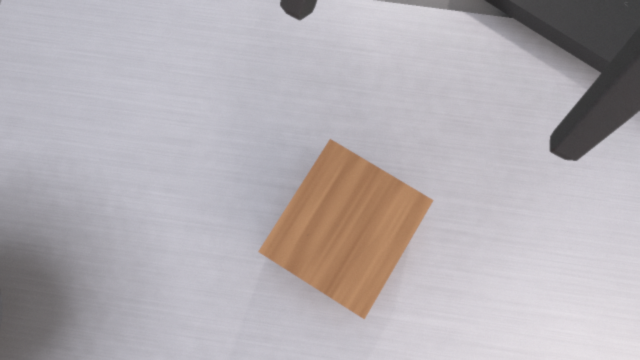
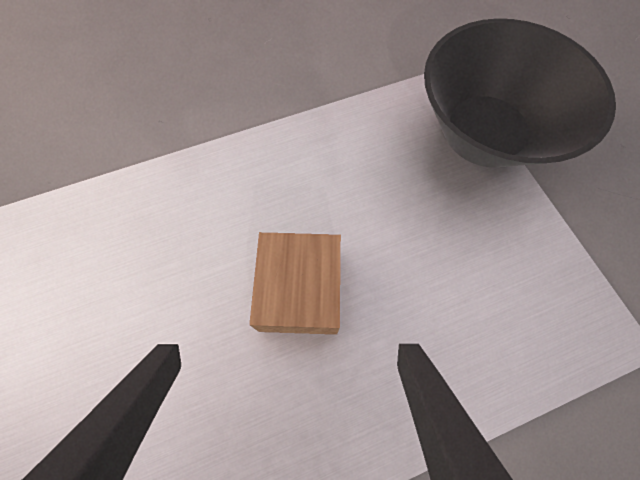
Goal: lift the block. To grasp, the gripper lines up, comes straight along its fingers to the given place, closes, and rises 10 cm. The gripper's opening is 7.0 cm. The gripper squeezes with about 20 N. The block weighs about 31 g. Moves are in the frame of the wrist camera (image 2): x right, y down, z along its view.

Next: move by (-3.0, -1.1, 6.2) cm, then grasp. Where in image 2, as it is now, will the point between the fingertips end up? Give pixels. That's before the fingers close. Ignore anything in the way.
(240, 292)

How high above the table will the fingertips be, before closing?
1.9 cm

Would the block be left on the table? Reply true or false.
true

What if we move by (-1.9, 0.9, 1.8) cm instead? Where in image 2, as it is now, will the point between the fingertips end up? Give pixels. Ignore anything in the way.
(242, 364)

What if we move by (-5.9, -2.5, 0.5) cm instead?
(114, 276)
